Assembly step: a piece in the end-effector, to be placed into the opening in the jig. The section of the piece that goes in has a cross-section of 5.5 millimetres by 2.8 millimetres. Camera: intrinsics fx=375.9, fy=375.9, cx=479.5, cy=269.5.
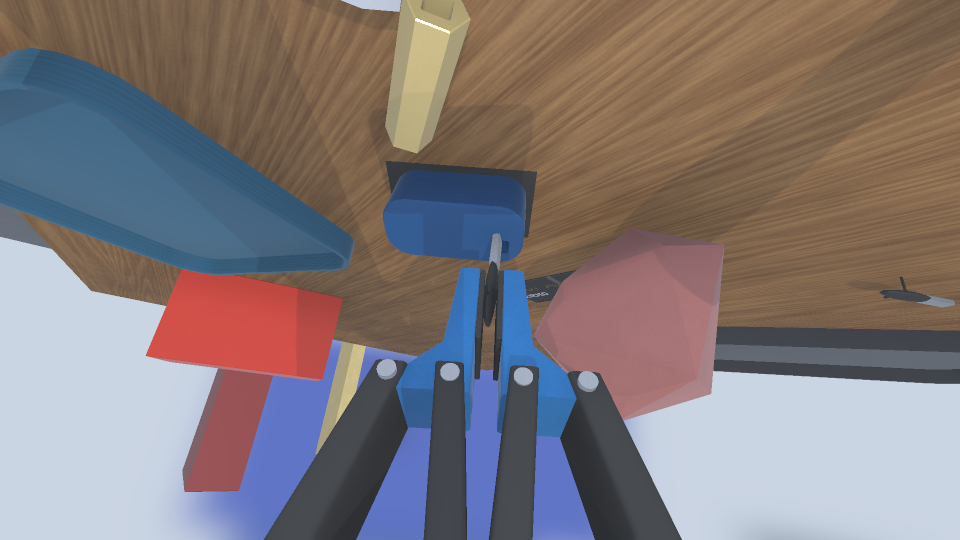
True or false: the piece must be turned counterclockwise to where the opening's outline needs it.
False
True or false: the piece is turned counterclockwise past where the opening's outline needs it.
True
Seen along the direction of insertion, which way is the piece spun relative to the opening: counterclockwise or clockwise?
It's spun counterclockwise.
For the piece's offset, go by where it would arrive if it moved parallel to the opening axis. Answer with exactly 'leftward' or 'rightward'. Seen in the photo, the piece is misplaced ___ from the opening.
leftward
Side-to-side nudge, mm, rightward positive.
2.8 mm
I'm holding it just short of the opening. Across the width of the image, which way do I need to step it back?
To the right.
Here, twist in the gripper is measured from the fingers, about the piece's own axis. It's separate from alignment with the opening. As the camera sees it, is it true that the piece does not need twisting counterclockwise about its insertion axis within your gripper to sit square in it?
Yes
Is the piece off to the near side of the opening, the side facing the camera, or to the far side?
near
